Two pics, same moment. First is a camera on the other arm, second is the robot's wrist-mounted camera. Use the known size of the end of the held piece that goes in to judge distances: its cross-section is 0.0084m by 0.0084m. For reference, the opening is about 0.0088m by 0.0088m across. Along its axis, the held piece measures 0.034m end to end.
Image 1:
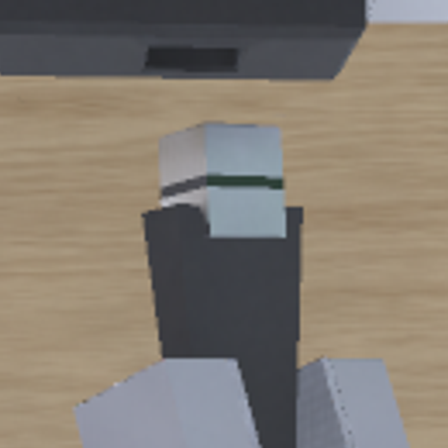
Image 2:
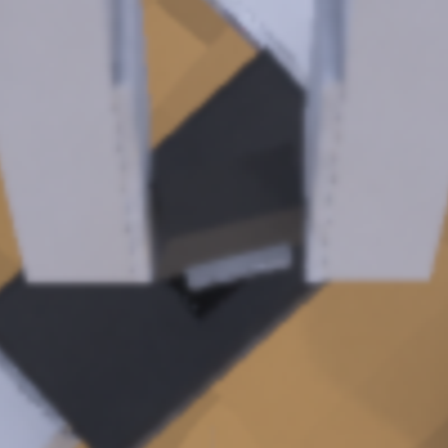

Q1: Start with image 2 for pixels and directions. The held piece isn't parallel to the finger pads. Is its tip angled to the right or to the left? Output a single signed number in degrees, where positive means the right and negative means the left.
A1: 0
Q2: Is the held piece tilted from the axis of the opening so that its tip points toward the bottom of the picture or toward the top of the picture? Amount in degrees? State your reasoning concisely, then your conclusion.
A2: Tip at (228, 228)
30 mm back along its center line: (228, 196)
If it were straight, that would be at (201, 202)
The difference has a component of 5.8 px toward the top of the picture
At about 14.24 px/mm, that's 5.8 / 14.24 = 0.4 mm
Its back end leans asin(0.4 / 30) = 1° that way, so its tip points toward the bottom of the picture
So: 1° down
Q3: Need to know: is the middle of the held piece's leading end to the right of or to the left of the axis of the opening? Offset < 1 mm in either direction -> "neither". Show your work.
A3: Tip at (228, 228), opening at (204, 245)
Gap along the axis ≈ 6.7 mm
Pushed straight in, it lands at (233, 233)
Its miss has a component of 28.2 px to the right
Scale that way ≈ 11.6 px/mm
Offset = 28.2 / 11.6 = 2.4 mm
So: right
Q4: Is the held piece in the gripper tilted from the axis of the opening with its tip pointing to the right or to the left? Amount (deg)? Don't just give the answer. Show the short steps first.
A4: Tip at (228, 228)
30 mm back along its center line: (228, 196)
If it were straight, that would be at (201, 202)
The difference has a component of 26.5 px to the right
At about 14.0 px/mm, that's 26.5 / 14.0 = 1.9 mm
Its back end leans asin(1.9 / 30) = 4° that way, so its tip points to the left
So: 4° left
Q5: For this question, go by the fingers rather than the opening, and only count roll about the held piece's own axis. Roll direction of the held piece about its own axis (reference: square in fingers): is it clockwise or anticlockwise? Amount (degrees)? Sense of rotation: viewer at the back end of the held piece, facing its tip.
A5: 14° anticlockwise
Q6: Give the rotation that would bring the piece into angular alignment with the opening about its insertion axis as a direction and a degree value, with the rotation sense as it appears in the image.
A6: anticlockwise 28 deg
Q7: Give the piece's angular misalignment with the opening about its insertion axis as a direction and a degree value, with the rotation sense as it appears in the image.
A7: clockwise 28 deg
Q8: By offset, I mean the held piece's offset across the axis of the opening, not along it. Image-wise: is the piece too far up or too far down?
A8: Too far up
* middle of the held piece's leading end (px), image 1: (218, 131)
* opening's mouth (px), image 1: (193, 59)
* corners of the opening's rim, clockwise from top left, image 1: (148, 47), (243, 49), (235, 71), (145, 69)
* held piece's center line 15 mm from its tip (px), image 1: (226, 289)
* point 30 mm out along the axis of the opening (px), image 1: (192, 377)
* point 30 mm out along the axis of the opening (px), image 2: (175, 222)
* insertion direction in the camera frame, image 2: [0.08, -0.11, 0.99]
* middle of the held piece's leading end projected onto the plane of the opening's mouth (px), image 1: (218, 62)
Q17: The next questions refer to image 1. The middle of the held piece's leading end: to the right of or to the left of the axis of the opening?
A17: right
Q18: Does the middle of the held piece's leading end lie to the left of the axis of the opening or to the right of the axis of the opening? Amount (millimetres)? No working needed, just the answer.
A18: 2.4 mm right
